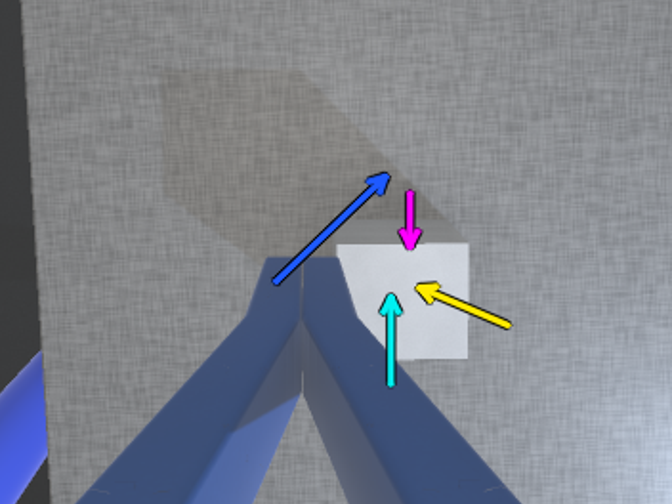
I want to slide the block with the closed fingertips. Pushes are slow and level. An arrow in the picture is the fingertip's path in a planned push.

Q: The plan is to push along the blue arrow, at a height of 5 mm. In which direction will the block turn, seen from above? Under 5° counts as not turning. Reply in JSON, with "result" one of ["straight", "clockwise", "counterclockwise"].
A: {"result": "clockwise"}
